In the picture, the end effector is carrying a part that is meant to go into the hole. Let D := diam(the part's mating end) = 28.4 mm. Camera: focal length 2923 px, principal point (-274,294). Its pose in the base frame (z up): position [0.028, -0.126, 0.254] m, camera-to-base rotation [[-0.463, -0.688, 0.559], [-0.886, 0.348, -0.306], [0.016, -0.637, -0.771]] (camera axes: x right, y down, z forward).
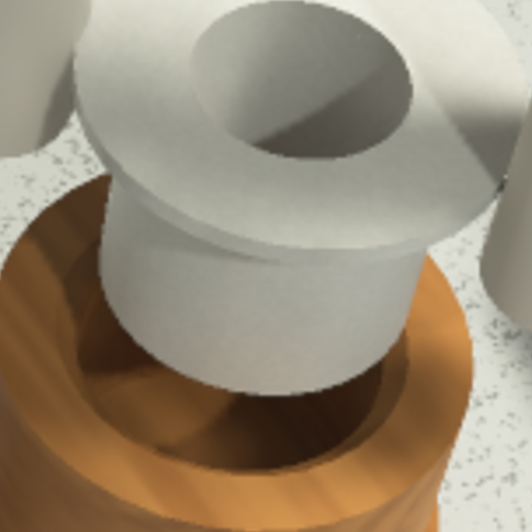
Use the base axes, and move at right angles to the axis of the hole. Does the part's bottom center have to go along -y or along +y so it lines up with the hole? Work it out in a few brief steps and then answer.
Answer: Move right ≈ -0.8 mm, along [-0.70, -0.72, 0.00]
Move farther from the camera ≈ -2.4 mm, along [0.72, -0.70, 0.00]
y: -0.8 × -0.72 + -2.4 × -0.7 = 2.3 mm
=> +y
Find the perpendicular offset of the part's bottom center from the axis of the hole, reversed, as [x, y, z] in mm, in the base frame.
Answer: [-1.2, 2.2, 0.0]
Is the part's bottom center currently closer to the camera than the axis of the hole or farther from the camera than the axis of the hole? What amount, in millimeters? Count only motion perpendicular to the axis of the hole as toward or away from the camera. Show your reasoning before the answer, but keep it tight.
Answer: Bottom at (254,272), hole at (231,333)
Gap along the axis ≈ 6.4 mm
Pushed straight in, it lands at (243,316)
Its miss has a component of 19.5 px farther from the camera
Scale that way ≈ 8.24 px/mm
Offset = 19.5 / 8.24 = 2.4 mm
=> 2.4 mm farther
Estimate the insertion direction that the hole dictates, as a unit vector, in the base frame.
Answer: [0.00, 0.00, -1.00]
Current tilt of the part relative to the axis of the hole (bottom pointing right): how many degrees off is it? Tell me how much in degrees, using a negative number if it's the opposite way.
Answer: 0
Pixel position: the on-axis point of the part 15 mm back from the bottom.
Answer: (280,161)
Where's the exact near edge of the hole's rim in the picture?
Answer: (202,452)
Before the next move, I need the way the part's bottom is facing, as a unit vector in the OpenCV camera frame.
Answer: [-0.01, 0.64, 0.77]
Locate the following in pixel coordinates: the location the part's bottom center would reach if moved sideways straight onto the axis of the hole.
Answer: (241,289)
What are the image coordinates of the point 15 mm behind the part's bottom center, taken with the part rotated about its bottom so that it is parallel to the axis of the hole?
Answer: (281,161)
